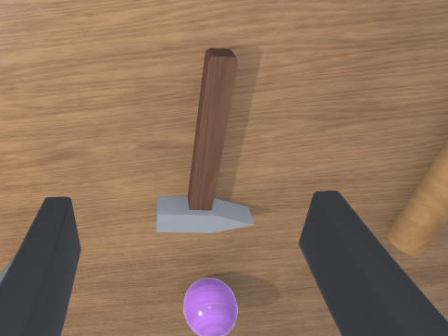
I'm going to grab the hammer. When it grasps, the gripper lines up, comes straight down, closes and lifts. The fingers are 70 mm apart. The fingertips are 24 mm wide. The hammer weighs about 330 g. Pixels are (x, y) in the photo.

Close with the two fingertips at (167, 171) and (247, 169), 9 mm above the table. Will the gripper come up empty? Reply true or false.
false
